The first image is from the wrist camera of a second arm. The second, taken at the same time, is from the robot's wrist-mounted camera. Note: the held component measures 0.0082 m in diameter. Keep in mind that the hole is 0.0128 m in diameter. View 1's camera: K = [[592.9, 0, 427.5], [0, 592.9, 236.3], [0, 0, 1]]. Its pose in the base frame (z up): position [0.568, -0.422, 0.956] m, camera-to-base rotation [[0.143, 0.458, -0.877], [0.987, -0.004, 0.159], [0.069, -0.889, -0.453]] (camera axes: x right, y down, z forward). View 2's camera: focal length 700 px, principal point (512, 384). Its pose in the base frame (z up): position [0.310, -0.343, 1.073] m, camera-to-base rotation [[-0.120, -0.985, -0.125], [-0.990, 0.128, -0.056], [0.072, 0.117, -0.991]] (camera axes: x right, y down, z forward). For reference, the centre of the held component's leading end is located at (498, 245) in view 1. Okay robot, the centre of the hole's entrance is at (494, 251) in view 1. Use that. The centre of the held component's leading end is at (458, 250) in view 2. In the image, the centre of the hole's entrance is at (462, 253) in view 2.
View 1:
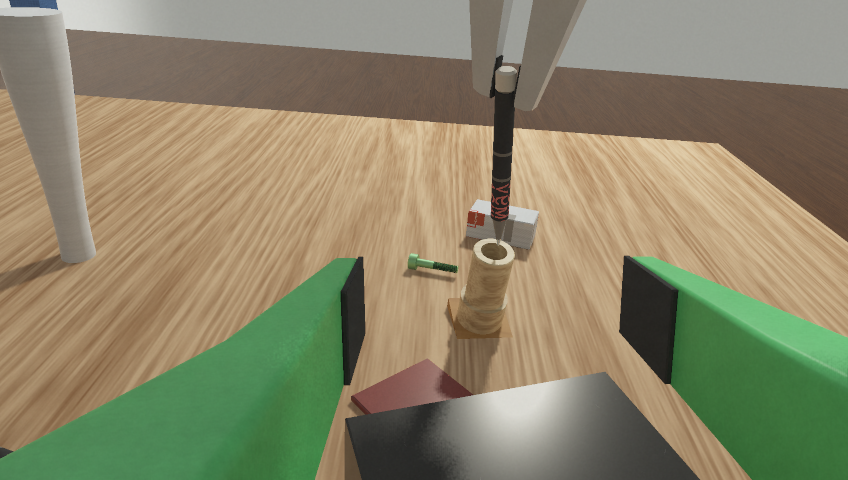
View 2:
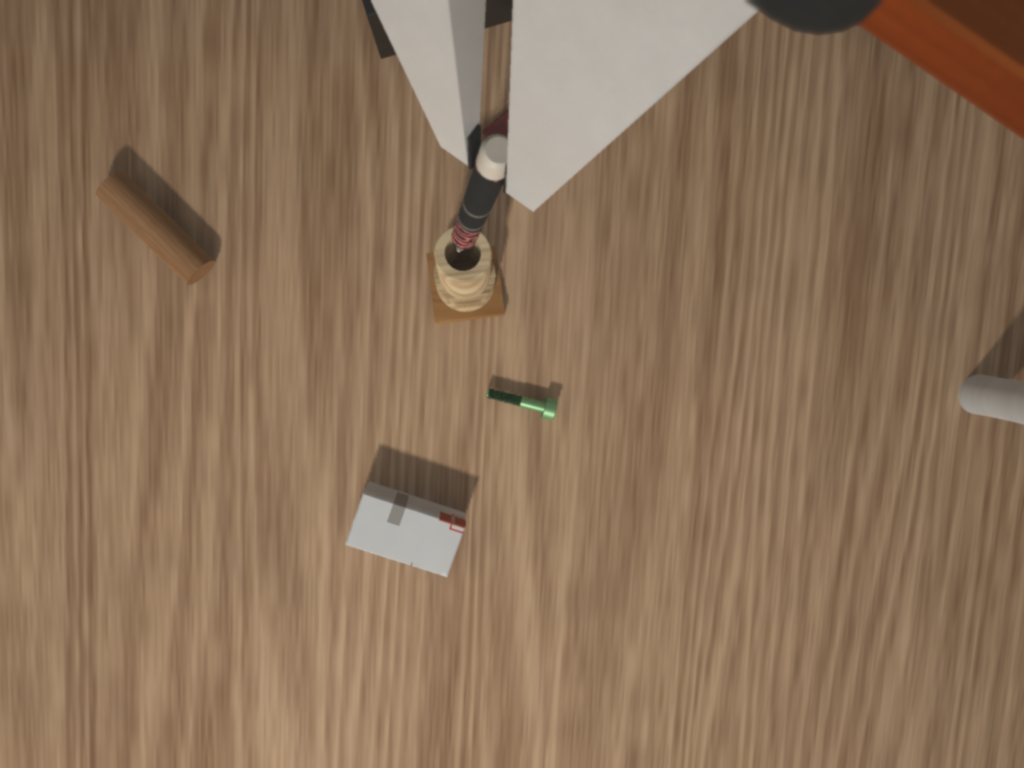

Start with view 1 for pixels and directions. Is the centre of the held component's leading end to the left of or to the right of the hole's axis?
Right

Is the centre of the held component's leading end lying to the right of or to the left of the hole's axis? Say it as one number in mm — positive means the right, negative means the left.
1

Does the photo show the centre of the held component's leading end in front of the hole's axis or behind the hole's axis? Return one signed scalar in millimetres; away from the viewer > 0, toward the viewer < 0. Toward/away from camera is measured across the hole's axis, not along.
0

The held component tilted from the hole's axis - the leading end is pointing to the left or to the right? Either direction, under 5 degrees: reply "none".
Right

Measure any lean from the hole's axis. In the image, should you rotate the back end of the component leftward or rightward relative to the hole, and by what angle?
Rightward, 8°
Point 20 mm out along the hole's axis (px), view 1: (501, 218)
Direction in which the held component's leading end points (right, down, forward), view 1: [0.04, 0.79, 0.61]
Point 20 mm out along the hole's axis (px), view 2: (461, 236)
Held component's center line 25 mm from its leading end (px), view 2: (466, 229)
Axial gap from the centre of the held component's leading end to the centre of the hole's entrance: 4 mm
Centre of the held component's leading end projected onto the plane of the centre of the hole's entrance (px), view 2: (458, 253)
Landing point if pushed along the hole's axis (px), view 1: (496, 251)
